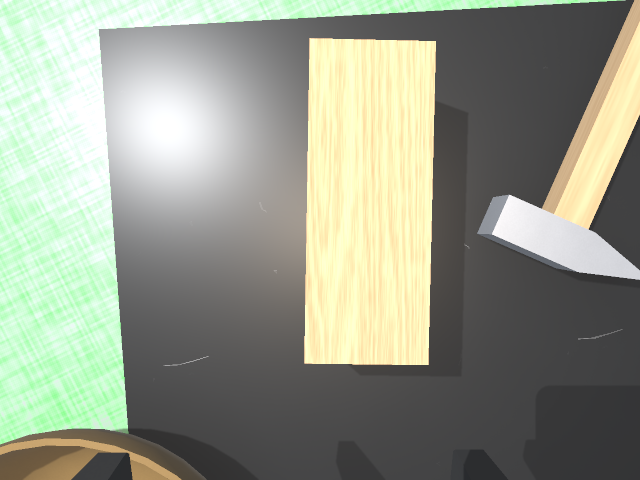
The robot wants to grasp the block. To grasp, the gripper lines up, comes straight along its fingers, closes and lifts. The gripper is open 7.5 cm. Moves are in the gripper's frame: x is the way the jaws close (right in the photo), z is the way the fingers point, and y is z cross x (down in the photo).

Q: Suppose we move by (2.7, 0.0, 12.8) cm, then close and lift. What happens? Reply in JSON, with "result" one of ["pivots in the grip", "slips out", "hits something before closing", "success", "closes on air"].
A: {"result": "success"}
